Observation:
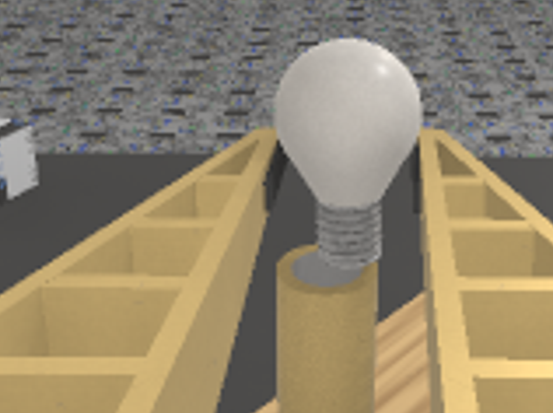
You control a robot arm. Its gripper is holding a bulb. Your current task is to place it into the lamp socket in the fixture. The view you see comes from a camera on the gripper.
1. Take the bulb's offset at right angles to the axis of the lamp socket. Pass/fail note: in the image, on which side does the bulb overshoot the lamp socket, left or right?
Right

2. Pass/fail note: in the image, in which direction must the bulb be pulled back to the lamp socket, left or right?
Left

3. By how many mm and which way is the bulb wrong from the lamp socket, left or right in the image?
4.0 mm right

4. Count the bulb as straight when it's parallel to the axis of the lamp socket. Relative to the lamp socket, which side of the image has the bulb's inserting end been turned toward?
Right

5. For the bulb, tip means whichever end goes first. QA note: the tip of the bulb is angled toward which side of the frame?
Right
